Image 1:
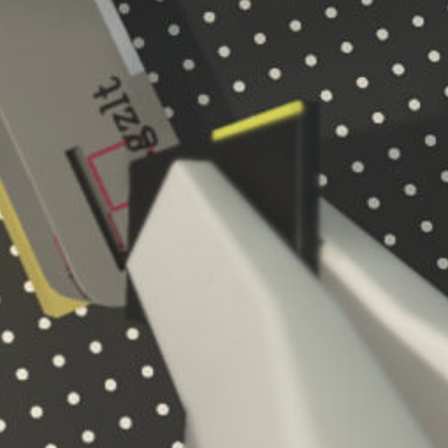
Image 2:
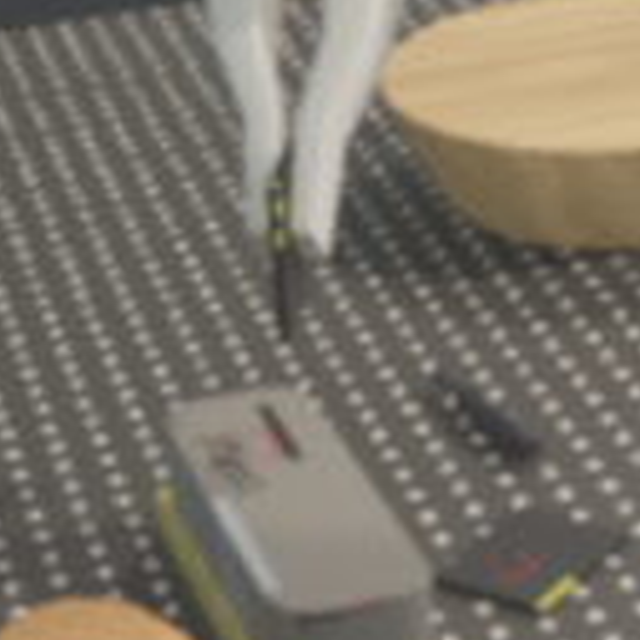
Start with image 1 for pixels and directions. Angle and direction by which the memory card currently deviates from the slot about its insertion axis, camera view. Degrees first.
27° clockwise

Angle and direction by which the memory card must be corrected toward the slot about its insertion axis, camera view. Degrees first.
27° counterclockwise

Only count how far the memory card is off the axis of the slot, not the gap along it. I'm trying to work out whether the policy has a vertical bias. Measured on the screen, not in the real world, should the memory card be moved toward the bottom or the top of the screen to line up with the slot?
Top

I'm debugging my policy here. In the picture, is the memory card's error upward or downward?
Downward

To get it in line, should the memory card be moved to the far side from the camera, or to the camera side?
To the far side from the camera, 4.7 mm.

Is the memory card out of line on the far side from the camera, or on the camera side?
On the camera side, 4.7 mm.

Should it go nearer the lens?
No
